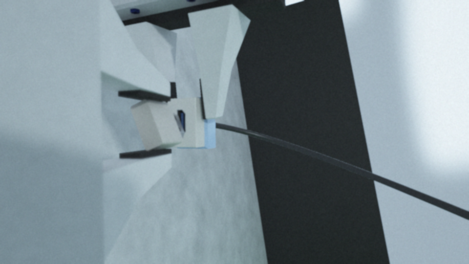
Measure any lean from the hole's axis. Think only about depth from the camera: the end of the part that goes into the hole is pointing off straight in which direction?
Away from the camera

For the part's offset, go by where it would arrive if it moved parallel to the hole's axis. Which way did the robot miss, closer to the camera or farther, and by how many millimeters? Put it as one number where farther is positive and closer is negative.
-5.2 mm

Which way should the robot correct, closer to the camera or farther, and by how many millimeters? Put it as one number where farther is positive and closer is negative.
+5.2 mm

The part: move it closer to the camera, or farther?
Farther

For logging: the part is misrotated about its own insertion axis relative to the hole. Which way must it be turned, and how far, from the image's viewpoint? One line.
clockwise 22 degrees

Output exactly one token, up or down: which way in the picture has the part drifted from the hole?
down

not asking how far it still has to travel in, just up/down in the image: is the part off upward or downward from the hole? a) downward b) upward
a

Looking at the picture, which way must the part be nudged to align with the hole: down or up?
Up
